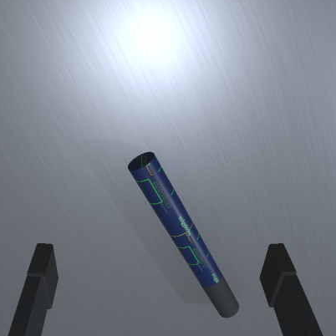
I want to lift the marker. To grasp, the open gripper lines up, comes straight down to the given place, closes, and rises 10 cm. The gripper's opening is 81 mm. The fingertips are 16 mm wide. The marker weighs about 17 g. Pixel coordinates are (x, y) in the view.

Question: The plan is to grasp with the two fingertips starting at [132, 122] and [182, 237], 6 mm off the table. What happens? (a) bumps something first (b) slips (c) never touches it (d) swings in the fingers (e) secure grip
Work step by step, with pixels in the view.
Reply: Way in: a finger hits the marker at [188, 246].
Answer: a
